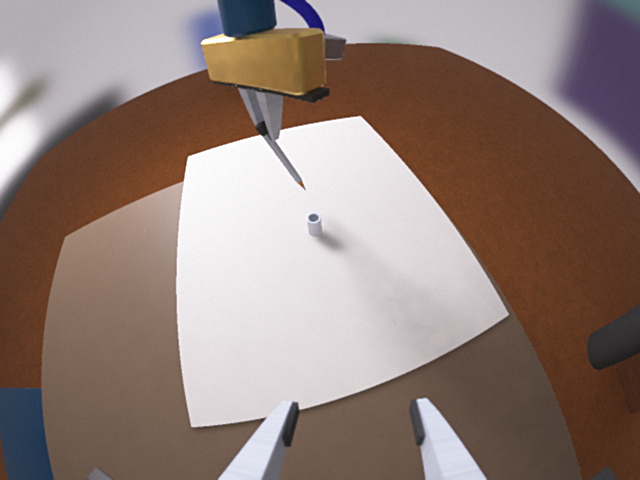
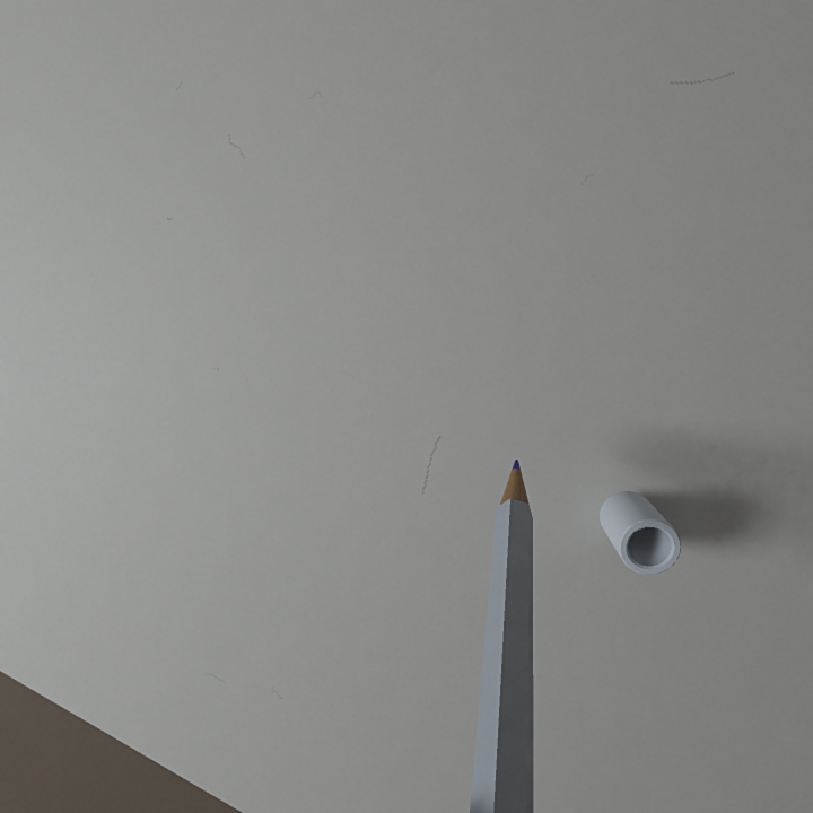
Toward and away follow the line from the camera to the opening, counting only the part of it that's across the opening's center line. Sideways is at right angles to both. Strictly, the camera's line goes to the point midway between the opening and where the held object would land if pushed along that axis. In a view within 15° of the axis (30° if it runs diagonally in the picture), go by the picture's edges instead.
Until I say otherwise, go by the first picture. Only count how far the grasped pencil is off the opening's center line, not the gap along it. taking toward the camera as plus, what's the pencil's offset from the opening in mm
-44 mm
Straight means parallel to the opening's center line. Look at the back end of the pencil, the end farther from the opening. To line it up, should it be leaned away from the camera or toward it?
Away
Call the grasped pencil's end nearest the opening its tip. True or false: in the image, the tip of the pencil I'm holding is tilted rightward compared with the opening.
True
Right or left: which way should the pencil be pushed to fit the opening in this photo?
It should be pushed to the right.
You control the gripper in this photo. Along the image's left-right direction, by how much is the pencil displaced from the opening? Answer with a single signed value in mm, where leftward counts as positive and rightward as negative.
+6 mm
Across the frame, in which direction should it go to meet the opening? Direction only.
right
